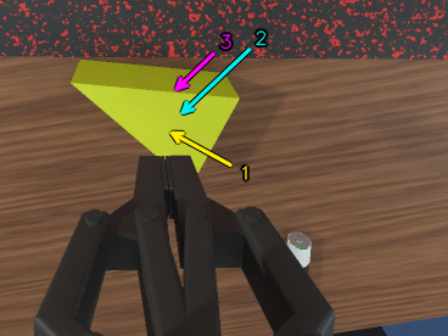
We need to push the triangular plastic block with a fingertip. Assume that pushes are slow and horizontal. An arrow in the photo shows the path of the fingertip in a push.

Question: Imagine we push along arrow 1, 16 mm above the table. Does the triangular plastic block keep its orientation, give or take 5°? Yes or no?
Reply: No

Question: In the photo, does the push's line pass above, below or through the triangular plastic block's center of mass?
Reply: Below it
